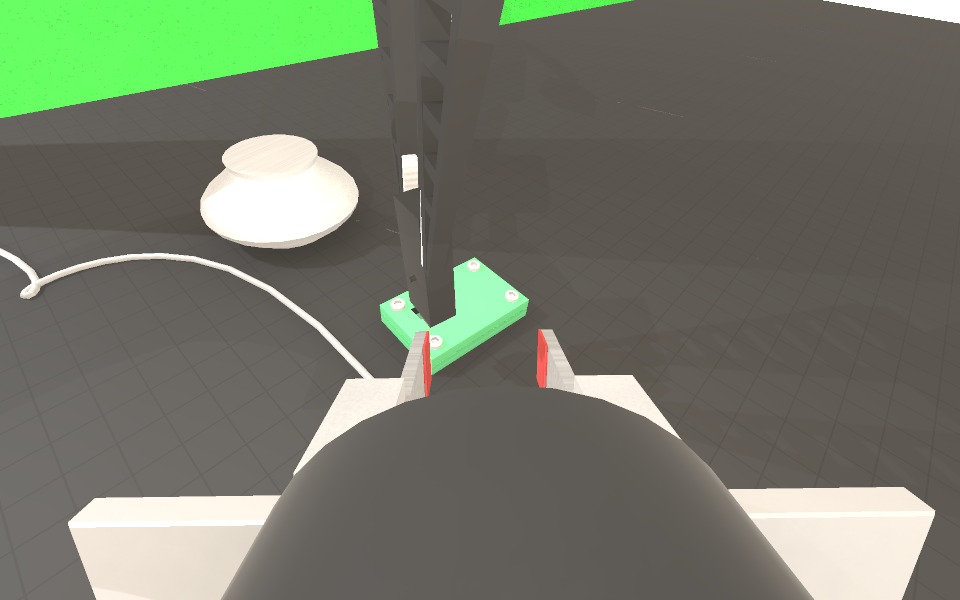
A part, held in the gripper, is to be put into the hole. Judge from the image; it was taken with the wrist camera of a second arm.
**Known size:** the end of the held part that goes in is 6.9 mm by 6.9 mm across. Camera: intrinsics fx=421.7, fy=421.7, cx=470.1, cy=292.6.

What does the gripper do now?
Tilt the part's top 4.3 degrees right, pivoting on its leading end. Twist it 7.4 degrees counterclockwise, as seen from its top. Shift the part 4 mm left and 19 mm farther from the camera. Then slide it straight in.

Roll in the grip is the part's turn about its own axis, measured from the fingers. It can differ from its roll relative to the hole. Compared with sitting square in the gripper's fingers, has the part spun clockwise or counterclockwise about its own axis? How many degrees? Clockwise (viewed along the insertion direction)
Counterclockwise, 12.7 degrees
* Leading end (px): (433, 318)
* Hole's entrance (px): (423, 310)
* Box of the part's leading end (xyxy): [420, 308, 446, 328]
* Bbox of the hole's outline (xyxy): [410, 301, 435, 319]
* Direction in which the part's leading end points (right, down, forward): [0.01, 0.73, 0.69]
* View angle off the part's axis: 43.6 degrees
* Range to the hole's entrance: 17.6 cm
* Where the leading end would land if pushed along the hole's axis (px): (433, 346)
